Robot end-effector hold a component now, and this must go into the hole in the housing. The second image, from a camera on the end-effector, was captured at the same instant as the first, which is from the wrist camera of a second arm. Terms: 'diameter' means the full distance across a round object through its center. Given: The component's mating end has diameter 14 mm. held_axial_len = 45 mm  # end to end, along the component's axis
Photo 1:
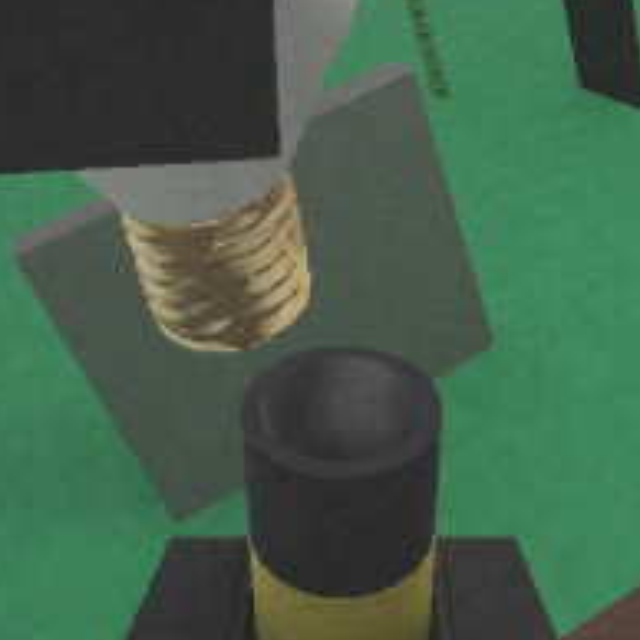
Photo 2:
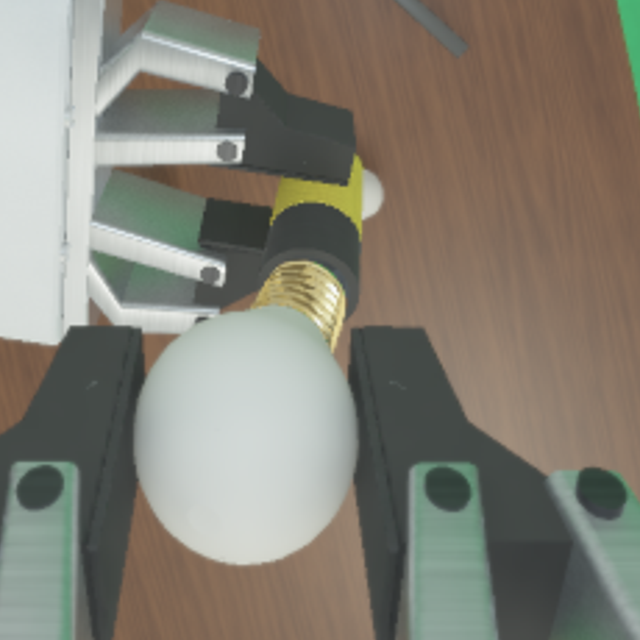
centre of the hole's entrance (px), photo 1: [341, 404]
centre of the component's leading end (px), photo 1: [233, 299]
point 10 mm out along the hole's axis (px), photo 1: [340, 316]
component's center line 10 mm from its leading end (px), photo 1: [210, 208]
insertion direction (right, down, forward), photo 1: [0.00, 0.89, 0.46]
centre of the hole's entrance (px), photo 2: [307, 290]
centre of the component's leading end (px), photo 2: [306, 295]
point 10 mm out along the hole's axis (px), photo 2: [302, 329]
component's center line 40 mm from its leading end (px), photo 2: [220, 485]
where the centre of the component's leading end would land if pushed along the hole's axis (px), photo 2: [312, 249]
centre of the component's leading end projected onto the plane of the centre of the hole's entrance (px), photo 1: [241, 410]
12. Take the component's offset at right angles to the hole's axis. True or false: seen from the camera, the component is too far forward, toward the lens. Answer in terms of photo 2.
True
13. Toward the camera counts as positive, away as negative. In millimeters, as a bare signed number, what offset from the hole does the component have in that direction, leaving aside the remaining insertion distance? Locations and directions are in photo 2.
9.3
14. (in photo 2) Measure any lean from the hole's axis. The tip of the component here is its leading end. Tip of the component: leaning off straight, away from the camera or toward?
Away
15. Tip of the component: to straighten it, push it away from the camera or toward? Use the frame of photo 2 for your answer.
Toward
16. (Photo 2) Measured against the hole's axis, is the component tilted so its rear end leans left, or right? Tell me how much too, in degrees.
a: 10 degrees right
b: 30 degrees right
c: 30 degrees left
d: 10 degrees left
d
